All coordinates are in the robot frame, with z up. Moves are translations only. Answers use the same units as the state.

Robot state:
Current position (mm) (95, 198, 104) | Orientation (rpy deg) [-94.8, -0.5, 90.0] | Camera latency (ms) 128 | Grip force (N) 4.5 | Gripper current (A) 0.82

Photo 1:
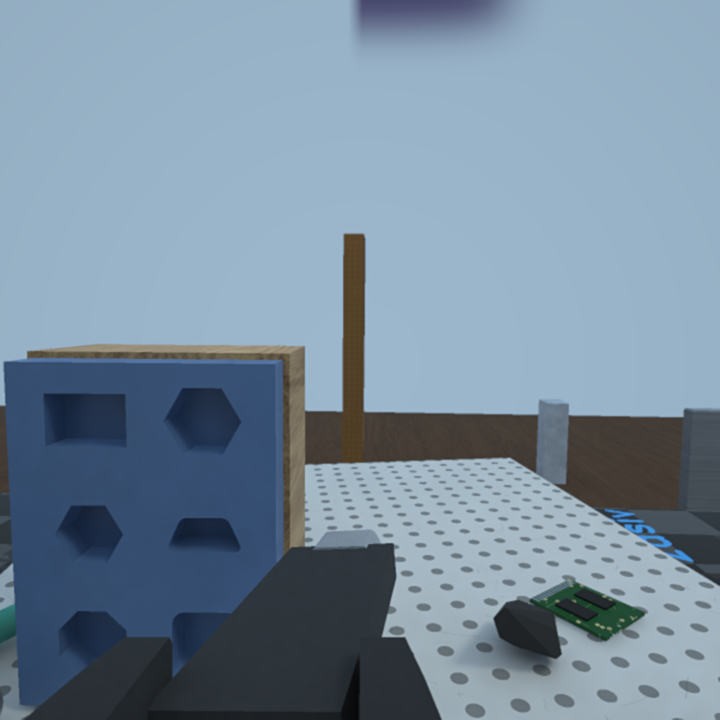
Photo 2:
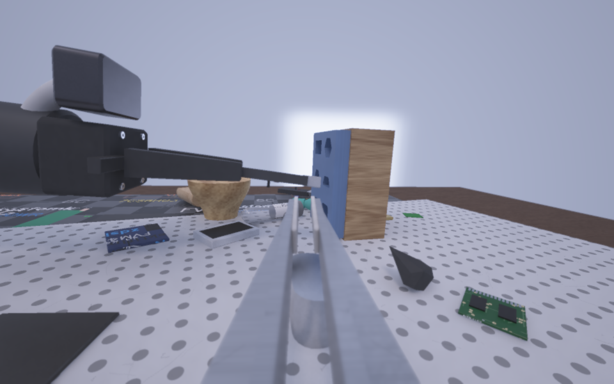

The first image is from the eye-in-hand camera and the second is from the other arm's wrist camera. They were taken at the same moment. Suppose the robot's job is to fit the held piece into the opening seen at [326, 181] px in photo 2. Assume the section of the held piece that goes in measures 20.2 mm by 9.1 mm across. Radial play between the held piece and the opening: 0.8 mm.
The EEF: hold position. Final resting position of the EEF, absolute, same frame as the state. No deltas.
(95, 198, 104)
